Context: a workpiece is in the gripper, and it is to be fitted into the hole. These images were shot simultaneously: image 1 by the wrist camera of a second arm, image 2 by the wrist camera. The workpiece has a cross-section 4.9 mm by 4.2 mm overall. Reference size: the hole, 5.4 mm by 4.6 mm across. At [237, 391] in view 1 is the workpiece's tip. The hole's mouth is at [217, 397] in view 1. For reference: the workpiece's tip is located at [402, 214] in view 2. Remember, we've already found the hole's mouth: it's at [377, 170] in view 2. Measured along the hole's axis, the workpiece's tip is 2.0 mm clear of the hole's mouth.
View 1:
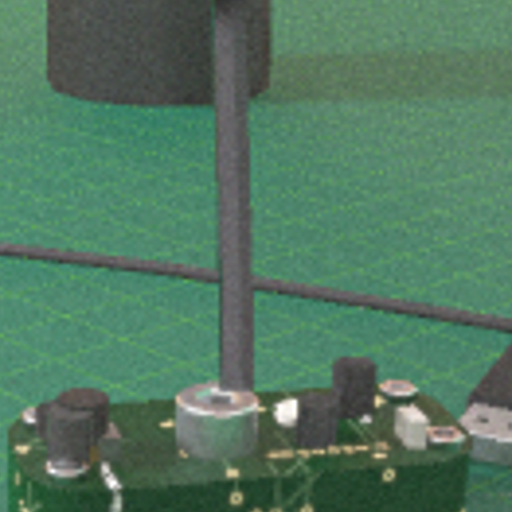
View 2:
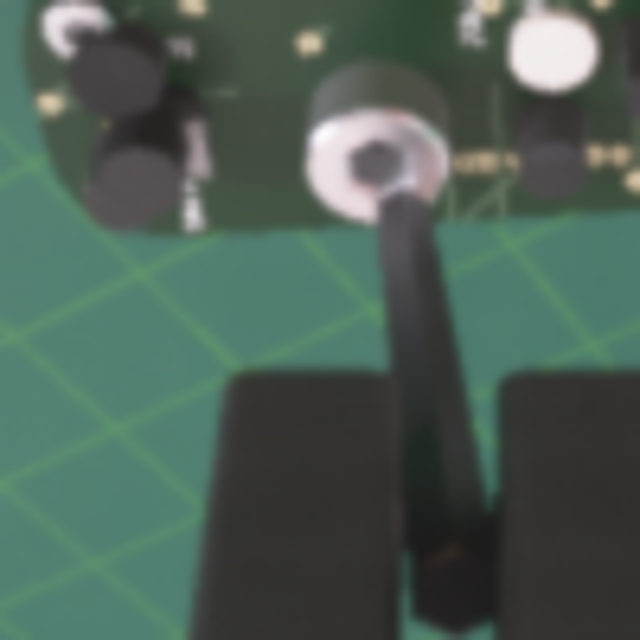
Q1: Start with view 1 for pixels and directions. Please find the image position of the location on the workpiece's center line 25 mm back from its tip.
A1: [233, 207]
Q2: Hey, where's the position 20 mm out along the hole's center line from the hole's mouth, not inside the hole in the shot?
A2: [223, 257]
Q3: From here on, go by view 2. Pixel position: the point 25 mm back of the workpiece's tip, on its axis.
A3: [415, 308]
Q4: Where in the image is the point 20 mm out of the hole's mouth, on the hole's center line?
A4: [372, 348]
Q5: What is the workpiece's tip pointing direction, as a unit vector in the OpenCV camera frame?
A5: [-0.06, -0.30, 0.95]
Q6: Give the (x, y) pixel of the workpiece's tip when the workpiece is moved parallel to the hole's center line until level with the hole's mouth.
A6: [402, 198]
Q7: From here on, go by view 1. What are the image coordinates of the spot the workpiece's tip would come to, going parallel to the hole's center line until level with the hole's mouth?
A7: [236, 404]
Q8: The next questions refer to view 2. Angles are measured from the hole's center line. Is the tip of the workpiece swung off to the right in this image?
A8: No.
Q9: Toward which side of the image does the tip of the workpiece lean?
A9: Left
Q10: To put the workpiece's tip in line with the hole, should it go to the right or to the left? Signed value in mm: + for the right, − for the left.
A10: -2.1
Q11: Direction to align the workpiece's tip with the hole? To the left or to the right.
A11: left
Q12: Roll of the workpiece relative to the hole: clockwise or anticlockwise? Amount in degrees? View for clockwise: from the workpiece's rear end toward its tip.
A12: Unclear from this view: somewhere between 26° clockwise and 5° anticlockwise. I'd look again from closer, or from another side.
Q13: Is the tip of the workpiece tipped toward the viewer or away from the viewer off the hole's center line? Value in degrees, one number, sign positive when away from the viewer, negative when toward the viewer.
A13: 26
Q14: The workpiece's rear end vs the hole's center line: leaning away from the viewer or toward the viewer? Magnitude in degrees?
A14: 26° toward
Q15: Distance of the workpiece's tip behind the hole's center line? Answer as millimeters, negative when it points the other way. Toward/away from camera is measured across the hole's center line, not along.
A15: 2.8
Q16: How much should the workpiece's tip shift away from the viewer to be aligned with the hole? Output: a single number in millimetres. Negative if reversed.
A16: -2.8
